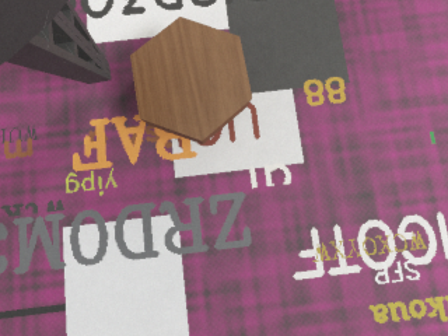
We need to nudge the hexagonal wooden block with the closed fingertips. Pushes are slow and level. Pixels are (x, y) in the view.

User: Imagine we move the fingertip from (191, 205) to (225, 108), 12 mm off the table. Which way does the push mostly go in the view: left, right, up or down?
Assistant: up

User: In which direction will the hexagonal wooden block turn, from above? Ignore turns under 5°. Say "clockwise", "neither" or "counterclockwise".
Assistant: counterclockwise
